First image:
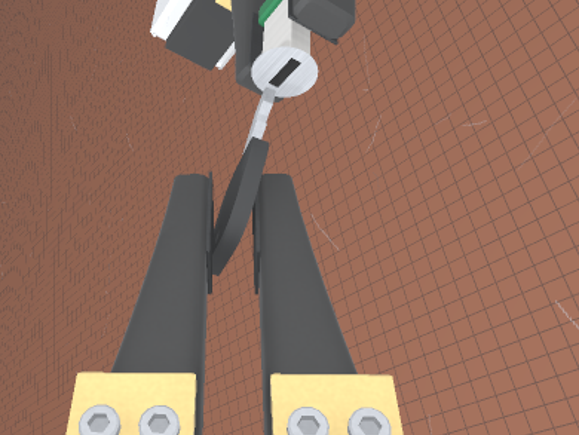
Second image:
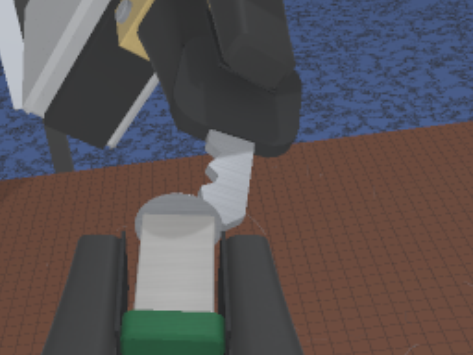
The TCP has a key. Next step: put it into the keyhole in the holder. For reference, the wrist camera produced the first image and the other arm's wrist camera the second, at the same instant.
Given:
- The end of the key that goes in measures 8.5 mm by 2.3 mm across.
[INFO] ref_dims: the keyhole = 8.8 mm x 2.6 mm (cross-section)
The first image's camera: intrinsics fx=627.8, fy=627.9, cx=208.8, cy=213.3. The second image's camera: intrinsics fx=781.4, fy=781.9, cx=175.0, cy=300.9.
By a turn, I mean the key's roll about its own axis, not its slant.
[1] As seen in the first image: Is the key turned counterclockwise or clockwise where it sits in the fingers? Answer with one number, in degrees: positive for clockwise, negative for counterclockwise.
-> +16
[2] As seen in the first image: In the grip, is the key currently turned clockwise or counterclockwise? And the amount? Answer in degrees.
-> Clockwise, 16 deg
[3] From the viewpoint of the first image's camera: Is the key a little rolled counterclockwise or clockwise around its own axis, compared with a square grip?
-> Clockwise
